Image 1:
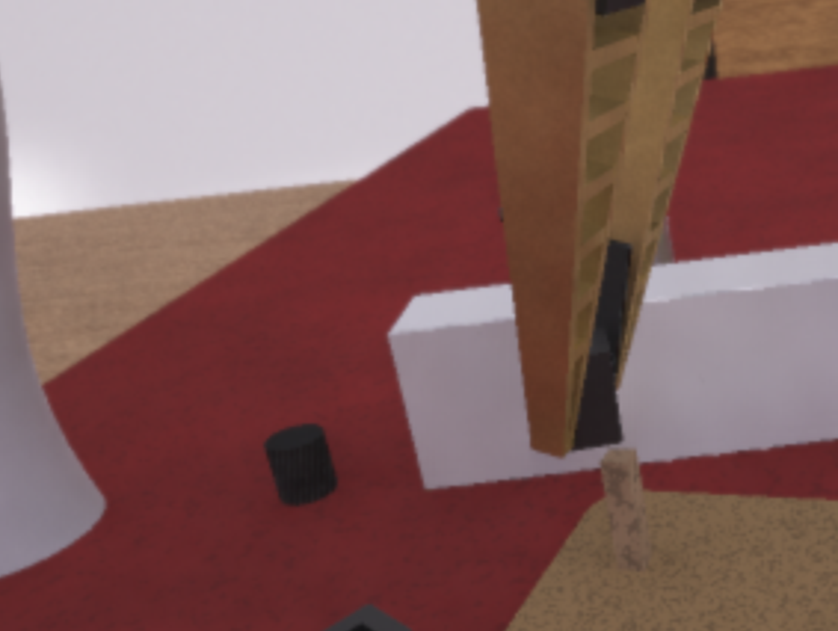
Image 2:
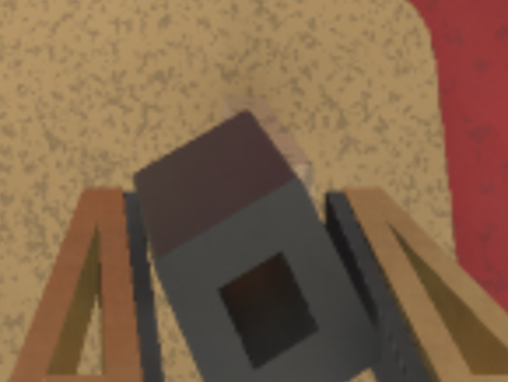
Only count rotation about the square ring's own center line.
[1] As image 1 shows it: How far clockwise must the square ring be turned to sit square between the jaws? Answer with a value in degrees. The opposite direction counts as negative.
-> 26
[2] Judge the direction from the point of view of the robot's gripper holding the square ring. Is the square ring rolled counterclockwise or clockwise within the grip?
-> counterclockwise
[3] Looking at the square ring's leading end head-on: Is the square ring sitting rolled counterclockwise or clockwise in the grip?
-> clockwise
